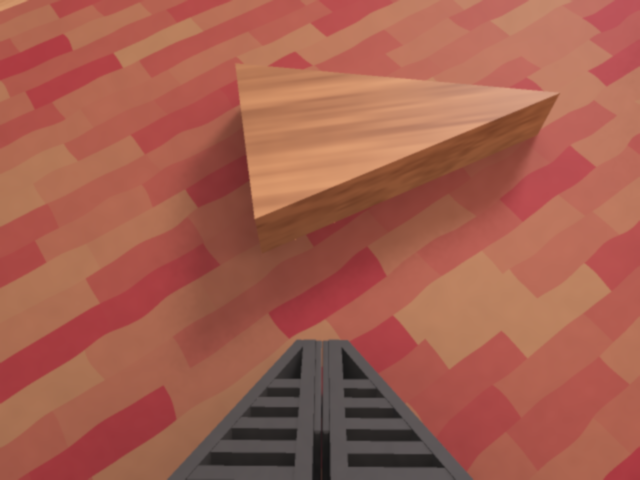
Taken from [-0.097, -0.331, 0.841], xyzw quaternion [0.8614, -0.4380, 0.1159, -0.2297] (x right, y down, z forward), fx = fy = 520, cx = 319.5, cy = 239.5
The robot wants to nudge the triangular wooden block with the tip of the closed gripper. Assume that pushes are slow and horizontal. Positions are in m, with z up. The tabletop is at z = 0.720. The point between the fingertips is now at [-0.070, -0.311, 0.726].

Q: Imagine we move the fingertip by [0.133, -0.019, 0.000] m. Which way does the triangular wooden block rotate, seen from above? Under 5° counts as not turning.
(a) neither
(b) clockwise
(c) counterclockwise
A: a

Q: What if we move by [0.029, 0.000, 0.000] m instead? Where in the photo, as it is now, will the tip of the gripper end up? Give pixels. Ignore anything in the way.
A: [391, 272]

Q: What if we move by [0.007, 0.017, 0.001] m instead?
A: [279, 300]
